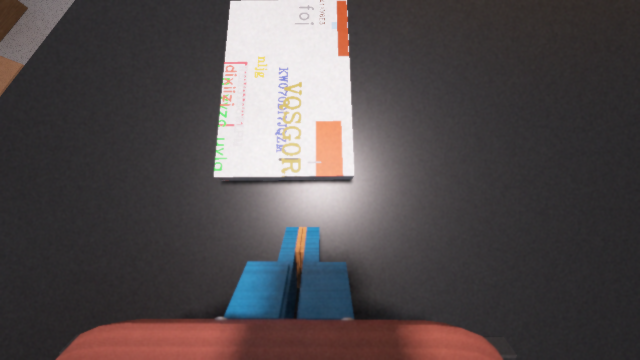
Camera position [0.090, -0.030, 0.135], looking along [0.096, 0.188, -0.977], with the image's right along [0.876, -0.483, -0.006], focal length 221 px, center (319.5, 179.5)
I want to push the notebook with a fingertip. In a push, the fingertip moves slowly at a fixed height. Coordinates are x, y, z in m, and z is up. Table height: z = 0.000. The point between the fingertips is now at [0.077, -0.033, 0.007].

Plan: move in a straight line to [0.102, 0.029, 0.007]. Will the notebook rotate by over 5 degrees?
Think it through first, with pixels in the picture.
The push goes from [303, 244] to [292, 133].
In the picture, it goes mostly up.
The center of mass is at [287, 85].
The push's line passes through the center of mass.
Pushing up, through the center of mass, slides it with almost no turn.
Answer: No.

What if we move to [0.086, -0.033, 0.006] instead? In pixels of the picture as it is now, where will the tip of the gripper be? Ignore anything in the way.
[318, 236]
